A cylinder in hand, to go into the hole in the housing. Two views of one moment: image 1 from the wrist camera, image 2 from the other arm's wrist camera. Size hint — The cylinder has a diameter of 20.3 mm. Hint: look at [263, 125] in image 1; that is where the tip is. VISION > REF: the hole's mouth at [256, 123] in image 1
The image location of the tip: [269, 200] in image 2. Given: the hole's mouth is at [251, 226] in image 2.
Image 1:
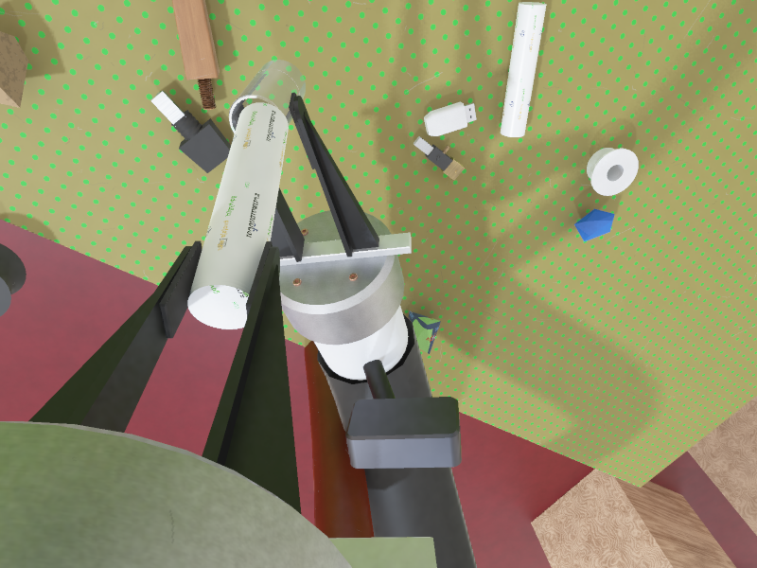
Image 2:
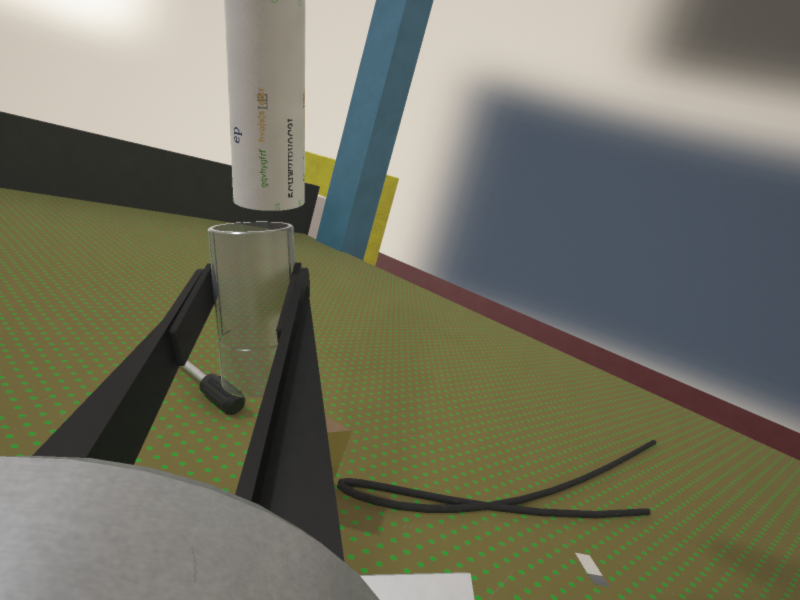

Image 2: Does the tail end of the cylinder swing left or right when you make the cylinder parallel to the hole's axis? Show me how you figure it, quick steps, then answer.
Tip at [269, 200]
30 mm back along its center line: [267, 92]
If it were straight, that would be at [262, 91]
The difference has a component of 4.1 px right
At about 3.74 px/mm, that's 4.1 / 3.74 = 1.1 mm
Its tail end leans asin(1.1 / 30) = 2° that way, so its tip points left
Answer: Left
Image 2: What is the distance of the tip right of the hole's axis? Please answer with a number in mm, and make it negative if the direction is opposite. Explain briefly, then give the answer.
Tip at [269, 200], hole at [251, 226]
Gap along the axis ≈ 7.3 mm
Pushed straight in, it lands at [271, 225]
Its miss has a component of 19.9 px right
Scale that way ≈ 3.49 px/mm
Offset = 19.9 / 3.49 = 5.7 mm
Answer: +5.7
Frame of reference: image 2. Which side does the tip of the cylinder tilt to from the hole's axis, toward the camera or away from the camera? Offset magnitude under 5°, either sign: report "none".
Away
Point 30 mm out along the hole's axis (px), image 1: [236, 153]
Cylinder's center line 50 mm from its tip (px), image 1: [246, 202]
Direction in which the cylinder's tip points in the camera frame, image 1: [-0.02, -0.74, 0.67]
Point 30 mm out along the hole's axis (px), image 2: [243, 119]
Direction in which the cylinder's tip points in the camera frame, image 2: [-0.07, 0.91, 0.42]
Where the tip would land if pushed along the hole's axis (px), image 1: [267, 118]
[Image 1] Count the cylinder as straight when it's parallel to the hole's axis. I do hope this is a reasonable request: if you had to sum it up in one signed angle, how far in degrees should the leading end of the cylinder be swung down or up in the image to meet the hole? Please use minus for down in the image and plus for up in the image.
-9°
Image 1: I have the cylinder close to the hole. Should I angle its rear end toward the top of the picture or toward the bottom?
Top
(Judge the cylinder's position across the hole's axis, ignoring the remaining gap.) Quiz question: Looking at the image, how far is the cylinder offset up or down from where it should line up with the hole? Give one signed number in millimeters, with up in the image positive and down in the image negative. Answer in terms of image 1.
+2.3 mm
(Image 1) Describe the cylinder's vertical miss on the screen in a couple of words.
Too far up
